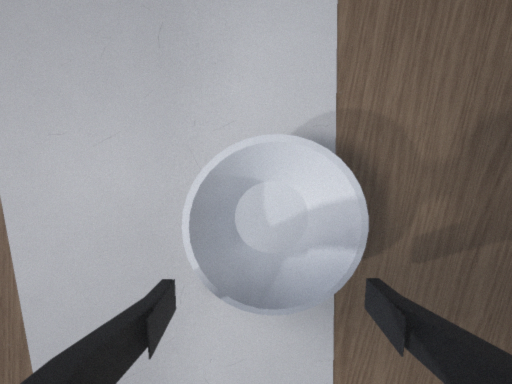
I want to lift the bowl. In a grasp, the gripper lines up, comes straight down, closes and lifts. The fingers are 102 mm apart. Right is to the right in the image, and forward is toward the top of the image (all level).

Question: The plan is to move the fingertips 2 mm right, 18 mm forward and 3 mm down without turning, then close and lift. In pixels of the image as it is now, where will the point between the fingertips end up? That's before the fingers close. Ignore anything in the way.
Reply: [274, 259]

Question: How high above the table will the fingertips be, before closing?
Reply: 21 mm

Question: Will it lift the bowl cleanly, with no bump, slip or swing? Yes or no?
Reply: Yes

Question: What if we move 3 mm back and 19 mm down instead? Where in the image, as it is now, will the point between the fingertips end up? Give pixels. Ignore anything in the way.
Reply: [268, 280]

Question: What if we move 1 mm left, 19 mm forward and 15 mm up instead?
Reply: [271, 274]

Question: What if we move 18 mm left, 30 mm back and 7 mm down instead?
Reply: [238, 335]
